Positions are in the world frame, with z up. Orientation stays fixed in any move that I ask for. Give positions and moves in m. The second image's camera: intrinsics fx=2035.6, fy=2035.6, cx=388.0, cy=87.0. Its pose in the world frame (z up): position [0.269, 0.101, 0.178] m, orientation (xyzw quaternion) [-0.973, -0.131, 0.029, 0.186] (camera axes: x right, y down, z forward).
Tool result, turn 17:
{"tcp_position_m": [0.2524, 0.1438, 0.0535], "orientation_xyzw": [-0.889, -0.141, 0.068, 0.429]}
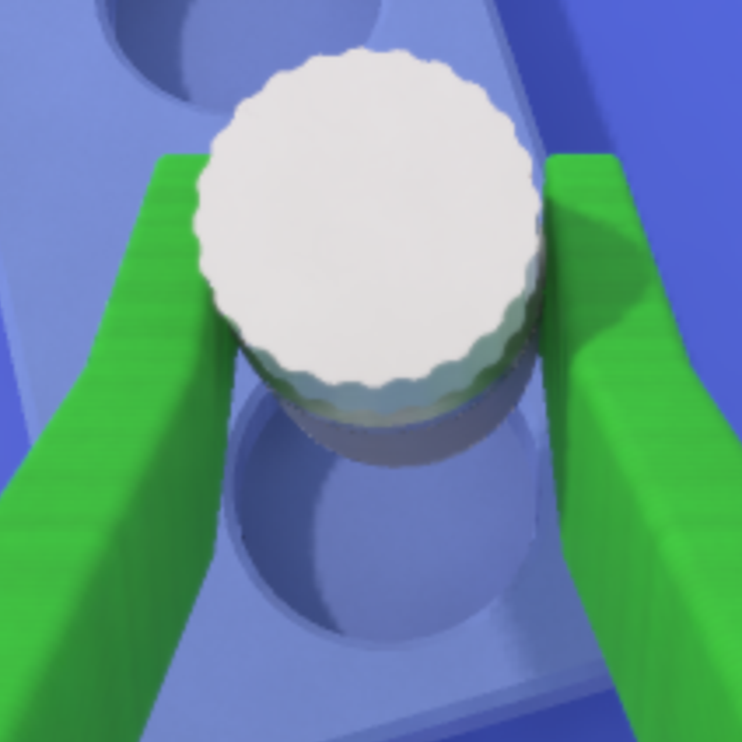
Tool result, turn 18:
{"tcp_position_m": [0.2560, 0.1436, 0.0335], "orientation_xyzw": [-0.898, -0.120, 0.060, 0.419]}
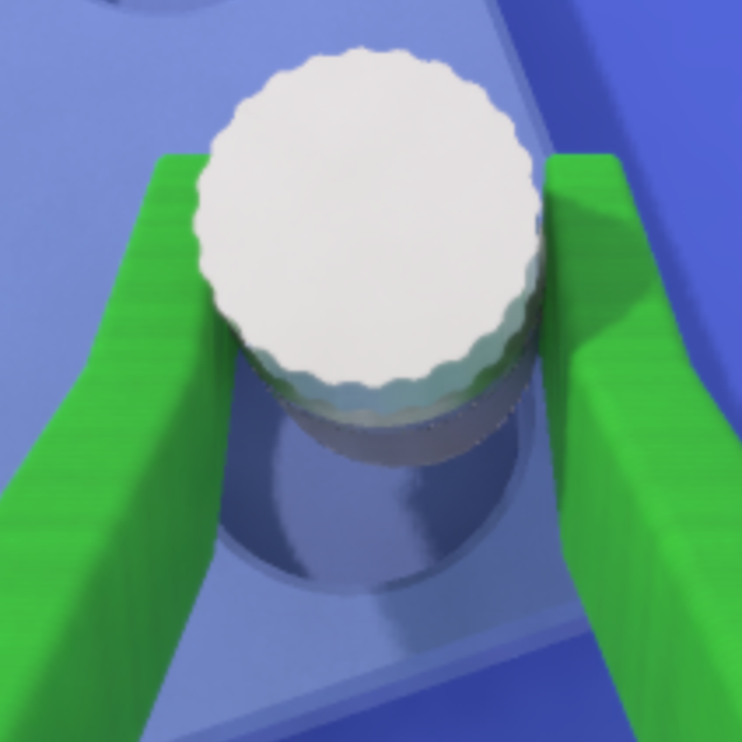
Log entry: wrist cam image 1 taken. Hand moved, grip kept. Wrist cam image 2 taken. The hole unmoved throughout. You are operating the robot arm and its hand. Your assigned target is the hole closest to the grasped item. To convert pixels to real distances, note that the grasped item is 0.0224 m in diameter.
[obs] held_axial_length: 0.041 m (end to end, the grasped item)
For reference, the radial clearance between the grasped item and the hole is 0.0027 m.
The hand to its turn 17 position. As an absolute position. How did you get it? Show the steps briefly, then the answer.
Now at [0.2560, 0.1436, 0.0335]
Move by [-0.0036, 0.0002, 0.0200]
x: 0.2560 - 0.0036 = 0.2524
y: 0.1436 + 0.0002 = 0.1438
z: 0.0335 + 0.0200 = 0.0535
So: [0.2524, 0.1438, 0.0535]
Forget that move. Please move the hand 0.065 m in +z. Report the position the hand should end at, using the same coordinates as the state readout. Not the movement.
[0.2560, 0.1436, 0.0985]
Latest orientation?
[-0.898, -0.120, 0.060, 0.419]
